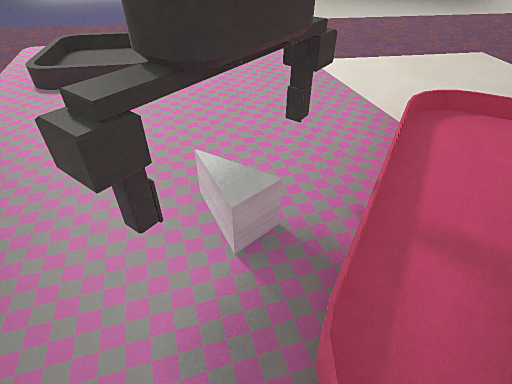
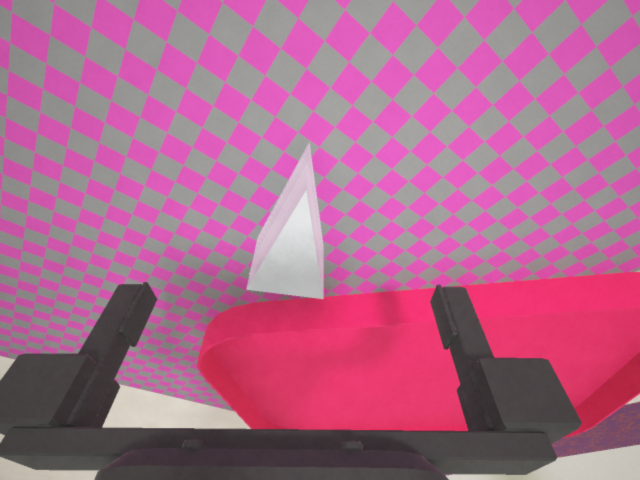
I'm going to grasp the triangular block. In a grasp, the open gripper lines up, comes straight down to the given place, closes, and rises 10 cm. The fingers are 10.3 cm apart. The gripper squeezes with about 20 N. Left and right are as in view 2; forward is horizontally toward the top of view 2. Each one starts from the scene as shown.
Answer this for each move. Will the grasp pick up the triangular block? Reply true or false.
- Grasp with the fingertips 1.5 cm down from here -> true
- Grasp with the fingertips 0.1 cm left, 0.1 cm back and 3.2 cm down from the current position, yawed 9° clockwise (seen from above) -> true
